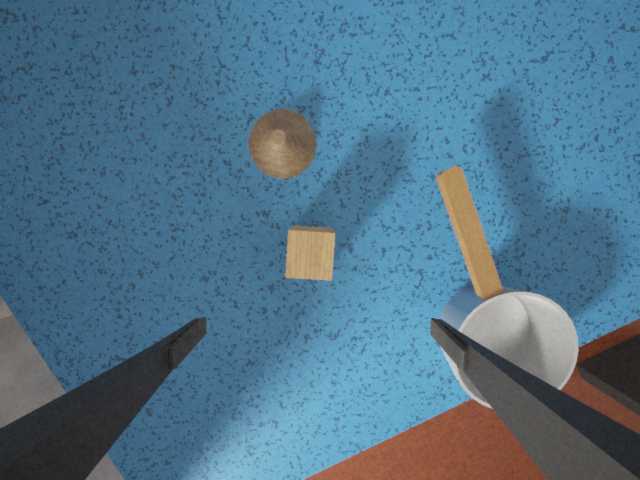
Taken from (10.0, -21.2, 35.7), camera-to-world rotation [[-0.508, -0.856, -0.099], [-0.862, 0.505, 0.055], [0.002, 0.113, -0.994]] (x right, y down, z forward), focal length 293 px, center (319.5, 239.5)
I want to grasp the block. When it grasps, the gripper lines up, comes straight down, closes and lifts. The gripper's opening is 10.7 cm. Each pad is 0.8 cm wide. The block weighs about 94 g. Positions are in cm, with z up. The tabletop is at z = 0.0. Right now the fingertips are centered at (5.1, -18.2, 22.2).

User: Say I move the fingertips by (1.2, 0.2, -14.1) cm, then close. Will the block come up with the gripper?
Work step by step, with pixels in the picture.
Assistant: Open fingertips: (254, 256) and (366, 256)
Their height above the table: 8.1 cm
Way in: clear.
Between the pads: nothing. They close 0.9 cm short of it.
Answer: No.

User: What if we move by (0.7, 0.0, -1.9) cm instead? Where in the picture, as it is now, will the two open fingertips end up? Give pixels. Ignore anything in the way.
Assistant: (213, 300) and (410, 301)

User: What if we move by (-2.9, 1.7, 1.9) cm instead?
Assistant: (194, 416) and (443, 417)
